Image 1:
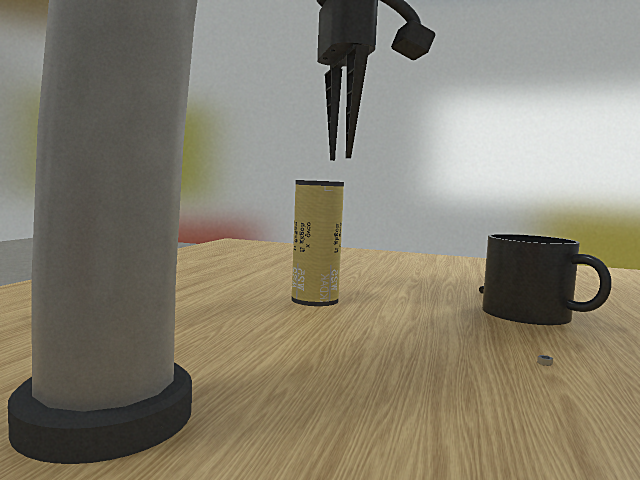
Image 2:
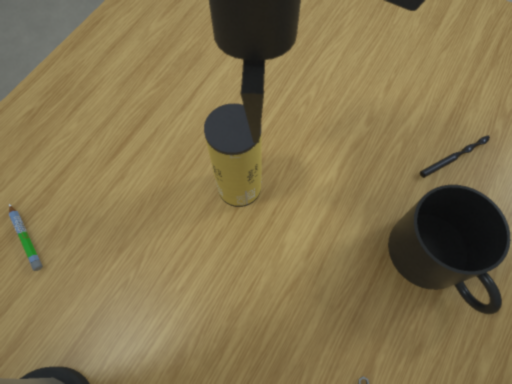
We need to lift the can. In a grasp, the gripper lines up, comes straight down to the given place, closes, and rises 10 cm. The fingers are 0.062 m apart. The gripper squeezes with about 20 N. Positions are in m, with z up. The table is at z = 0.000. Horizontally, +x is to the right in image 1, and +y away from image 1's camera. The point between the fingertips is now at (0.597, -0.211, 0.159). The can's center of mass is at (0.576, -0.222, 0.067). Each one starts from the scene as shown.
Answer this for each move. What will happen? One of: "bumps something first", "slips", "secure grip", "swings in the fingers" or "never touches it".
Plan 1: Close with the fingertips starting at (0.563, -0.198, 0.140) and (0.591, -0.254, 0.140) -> never touches it
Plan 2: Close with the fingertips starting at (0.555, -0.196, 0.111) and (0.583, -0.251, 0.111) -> secure grip
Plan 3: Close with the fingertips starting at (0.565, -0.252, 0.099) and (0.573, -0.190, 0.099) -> secure grip
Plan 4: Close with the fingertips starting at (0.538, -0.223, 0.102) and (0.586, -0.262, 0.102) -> slips
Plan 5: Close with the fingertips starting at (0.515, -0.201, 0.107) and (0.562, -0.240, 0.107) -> bumps something first
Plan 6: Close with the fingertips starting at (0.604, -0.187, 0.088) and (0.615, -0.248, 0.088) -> never touches it
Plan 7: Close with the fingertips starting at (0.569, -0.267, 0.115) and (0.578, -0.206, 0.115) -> bumps something first
